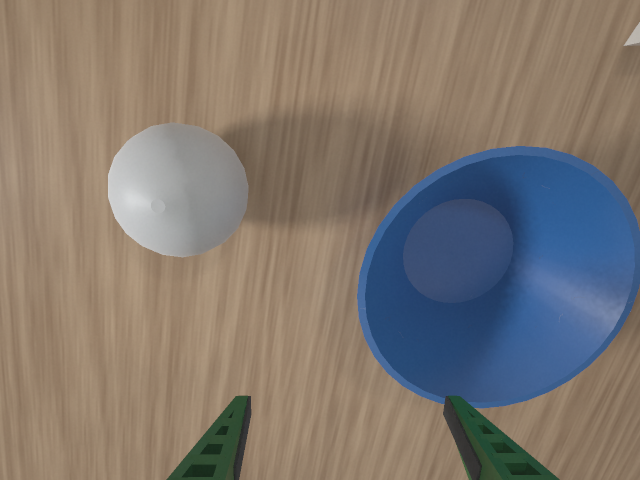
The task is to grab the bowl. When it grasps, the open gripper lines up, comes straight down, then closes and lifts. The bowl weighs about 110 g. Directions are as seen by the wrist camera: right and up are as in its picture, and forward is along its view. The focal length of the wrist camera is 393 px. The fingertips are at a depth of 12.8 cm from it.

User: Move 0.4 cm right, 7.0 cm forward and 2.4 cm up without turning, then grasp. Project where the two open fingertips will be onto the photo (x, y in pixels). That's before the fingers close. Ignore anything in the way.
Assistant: [283, 297] and [407, 298]

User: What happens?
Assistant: It swings in the fingers, since they grip too far from its center of mass.

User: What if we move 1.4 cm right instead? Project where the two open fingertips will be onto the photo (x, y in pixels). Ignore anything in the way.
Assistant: [295, 405] and [487, 405]

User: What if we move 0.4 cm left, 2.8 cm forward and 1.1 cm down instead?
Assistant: [254, 403] and [413, 403]

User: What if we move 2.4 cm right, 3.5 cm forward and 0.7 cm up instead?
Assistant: [324, 351] and [475, 351]

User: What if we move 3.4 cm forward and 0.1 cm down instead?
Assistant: [265, 371] and [418, 372]

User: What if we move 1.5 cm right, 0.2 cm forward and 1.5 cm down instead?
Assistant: [299, 447] and [489, 446]

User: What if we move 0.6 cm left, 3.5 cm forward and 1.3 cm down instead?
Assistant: [252, 400] and [404, 400]

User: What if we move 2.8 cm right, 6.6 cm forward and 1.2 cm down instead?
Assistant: [332, 373] and [459, 373]
